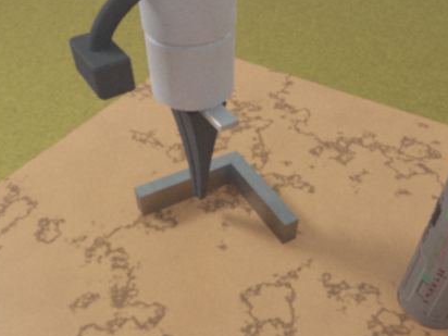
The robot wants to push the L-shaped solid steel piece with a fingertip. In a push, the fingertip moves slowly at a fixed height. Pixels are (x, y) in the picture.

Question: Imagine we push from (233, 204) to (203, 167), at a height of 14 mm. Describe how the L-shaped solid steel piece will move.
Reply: It slides along with almost no turn.
